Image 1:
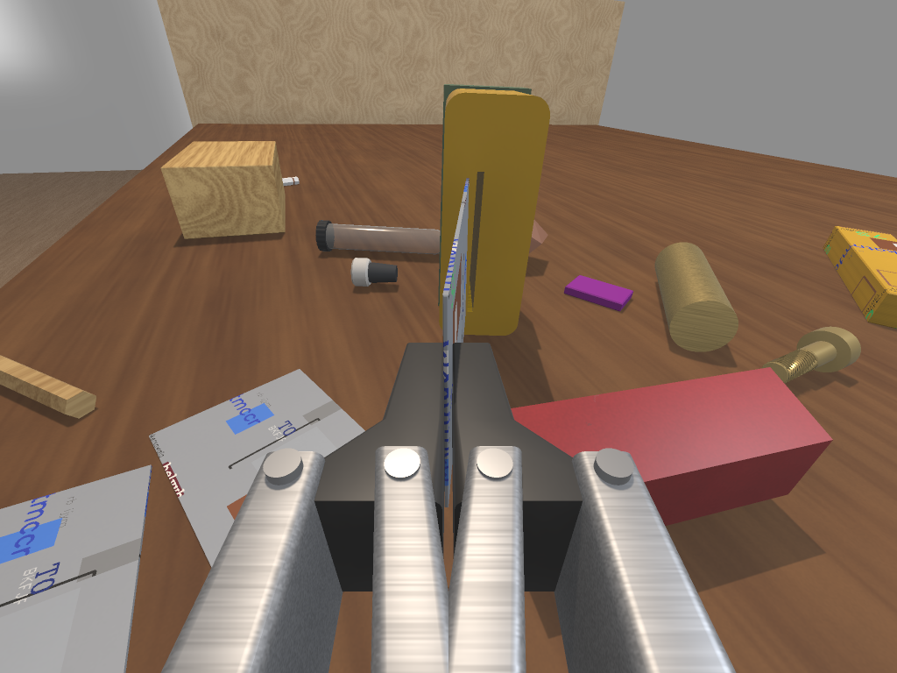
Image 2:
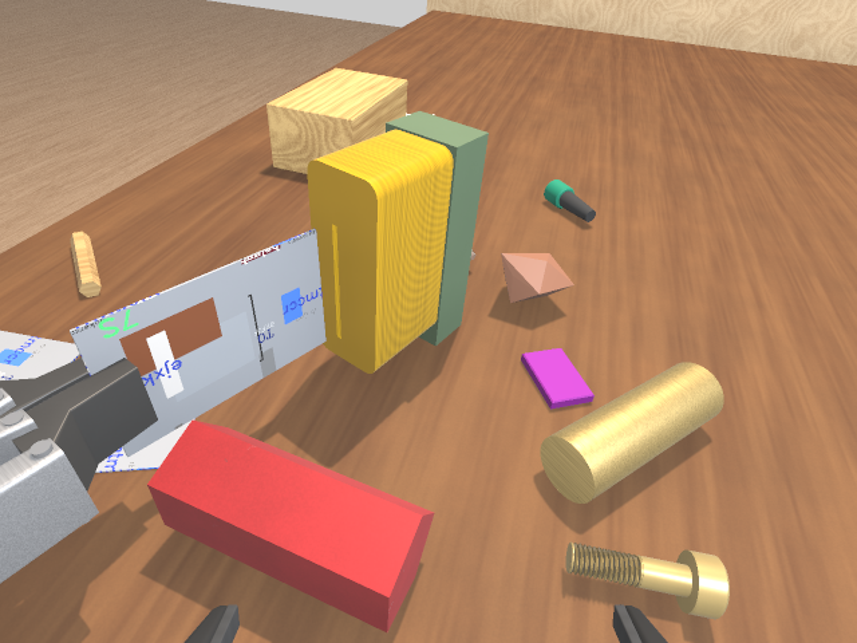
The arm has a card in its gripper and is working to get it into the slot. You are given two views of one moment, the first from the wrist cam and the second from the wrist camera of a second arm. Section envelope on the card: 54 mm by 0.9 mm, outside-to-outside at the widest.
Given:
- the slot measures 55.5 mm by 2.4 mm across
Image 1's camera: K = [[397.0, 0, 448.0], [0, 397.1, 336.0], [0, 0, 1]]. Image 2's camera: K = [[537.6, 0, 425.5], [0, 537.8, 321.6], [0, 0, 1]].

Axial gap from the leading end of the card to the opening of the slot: 0.0054 m
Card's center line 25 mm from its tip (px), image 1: (462, 284)
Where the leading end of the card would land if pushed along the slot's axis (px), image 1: (465, 249)
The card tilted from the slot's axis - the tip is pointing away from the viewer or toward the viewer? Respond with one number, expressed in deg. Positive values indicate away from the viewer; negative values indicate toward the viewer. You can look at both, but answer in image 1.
1
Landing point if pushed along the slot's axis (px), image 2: (330, 283)
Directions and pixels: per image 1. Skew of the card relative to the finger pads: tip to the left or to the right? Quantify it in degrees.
5° right
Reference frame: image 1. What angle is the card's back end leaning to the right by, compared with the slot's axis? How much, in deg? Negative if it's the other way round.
-5
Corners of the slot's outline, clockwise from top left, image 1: (477, 171), (484, 171), (472, 312), (467, 311)
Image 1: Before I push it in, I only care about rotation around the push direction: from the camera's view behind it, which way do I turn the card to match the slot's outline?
Clockwise
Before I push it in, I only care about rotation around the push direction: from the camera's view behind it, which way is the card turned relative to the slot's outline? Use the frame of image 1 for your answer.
Counterclockwise
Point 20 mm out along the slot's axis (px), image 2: (300, 308)
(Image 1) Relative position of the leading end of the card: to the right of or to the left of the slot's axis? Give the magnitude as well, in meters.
0.0037 m left
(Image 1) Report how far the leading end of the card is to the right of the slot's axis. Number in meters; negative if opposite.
-0.0037
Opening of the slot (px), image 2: (337, 285)
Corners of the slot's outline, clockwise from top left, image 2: (332, 224), (336, 226), (341, 338), (337, 336)
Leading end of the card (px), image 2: (321, 288)
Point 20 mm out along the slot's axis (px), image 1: (478, 270)
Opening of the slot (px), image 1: (474, 248)
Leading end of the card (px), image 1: (465, 254)
